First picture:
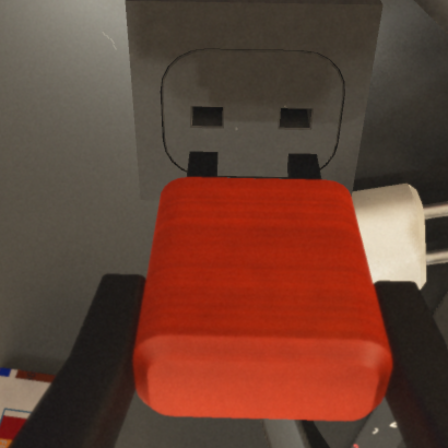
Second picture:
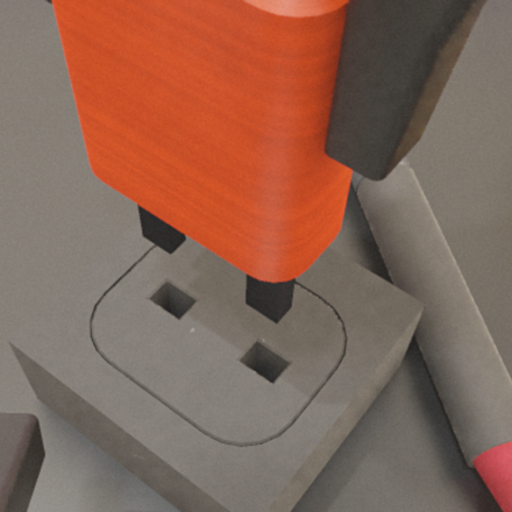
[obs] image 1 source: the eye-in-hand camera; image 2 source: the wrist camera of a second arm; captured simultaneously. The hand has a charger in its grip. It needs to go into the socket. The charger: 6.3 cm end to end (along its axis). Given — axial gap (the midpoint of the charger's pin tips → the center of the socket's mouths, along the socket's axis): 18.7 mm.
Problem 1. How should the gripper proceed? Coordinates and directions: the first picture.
It's lined up and straight, so push it straight in.
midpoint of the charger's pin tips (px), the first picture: (252, 159)
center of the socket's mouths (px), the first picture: (251, 118)
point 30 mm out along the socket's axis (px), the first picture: (253, 186)
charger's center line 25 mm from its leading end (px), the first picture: (255, 228)
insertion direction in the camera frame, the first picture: [0.03, -0.59, 0.81]
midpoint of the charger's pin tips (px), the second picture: (215, 272)
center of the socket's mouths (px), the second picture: (217, 329)
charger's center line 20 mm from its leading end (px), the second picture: (212, 191)
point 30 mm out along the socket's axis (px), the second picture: (214, 228)
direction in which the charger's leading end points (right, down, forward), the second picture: [0.00, 0.51, 0.86]
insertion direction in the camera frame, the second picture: [0.00, 0.51, 0.86]
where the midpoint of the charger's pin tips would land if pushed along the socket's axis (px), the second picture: (216, 330)
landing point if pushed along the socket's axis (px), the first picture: (251, 119)
